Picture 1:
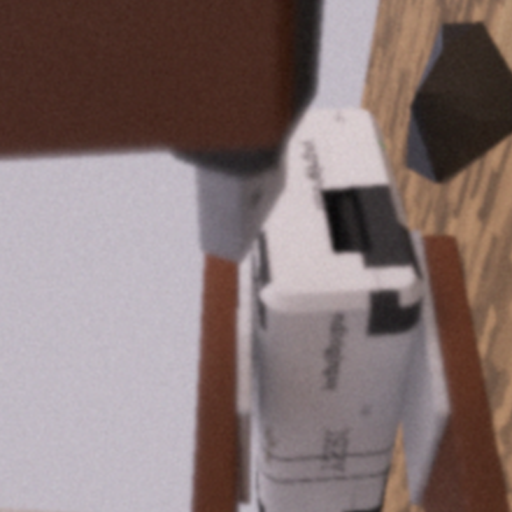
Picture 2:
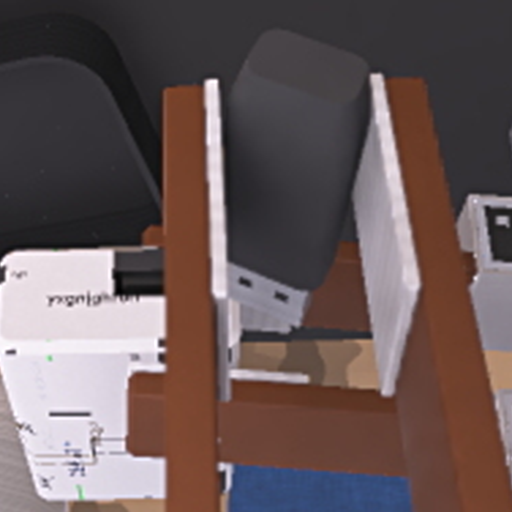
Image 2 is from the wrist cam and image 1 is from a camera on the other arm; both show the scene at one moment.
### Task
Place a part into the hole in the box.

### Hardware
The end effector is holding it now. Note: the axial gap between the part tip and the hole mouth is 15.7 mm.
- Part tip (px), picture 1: (244, 218)
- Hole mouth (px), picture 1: (345, 219)
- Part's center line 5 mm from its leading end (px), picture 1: (244, 179)
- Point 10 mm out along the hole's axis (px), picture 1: (351, 154)
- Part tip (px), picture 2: (265, 300)
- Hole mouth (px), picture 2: (152, 283)
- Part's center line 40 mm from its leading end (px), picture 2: (301, 103)
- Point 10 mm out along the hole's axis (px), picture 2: (149, 247)
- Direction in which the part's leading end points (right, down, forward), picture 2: [-0.05, 0.64, 0.77]
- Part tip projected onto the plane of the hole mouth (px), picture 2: (260, 355)
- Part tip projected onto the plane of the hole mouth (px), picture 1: (246, 324)
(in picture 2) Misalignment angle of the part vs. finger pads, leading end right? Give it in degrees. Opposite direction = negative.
-4.7
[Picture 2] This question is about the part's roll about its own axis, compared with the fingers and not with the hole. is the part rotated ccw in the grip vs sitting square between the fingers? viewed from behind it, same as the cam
no
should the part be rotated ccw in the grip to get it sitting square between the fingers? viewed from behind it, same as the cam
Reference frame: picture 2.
yes
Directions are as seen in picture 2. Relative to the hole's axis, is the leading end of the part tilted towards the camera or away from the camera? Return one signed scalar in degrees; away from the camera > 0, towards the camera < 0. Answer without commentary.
-0.6
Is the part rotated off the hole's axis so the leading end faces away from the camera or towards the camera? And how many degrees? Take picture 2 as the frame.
Towards, 0.6°
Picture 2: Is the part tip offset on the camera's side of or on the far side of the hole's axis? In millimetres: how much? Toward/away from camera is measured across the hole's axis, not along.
Camera's side, 13 mm
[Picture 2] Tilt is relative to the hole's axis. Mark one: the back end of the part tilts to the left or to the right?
right
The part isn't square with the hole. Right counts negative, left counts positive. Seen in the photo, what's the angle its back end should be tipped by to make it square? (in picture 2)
2.9°
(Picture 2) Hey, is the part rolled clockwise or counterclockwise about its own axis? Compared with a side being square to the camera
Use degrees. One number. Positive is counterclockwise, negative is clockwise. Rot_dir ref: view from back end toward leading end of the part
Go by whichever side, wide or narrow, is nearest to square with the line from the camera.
-13.9
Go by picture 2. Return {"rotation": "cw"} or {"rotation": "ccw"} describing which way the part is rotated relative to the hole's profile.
{"rotation": "cw"}
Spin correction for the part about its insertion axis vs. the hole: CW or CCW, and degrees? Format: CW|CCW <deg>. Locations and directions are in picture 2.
CCW 26.2
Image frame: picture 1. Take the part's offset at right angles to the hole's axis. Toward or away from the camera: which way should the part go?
Away from the camera
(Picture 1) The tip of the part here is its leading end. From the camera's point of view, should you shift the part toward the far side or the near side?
The far side
